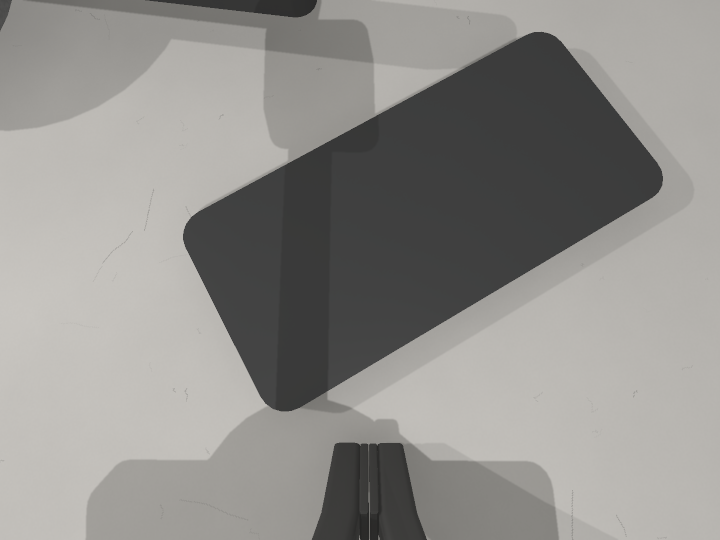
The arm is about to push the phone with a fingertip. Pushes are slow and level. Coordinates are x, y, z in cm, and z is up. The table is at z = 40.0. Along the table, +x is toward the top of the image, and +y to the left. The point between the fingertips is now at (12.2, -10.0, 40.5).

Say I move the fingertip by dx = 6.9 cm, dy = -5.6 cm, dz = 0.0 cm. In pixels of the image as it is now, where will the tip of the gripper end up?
(528, 245)

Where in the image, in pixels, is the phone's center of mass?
(421, 209)

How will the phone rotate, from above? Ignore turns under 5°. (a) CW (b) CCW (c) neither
b

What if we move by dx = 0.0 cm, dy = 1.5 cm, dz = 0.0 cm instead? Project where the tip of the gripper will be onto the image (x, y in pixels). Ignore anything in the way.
(322, 457)
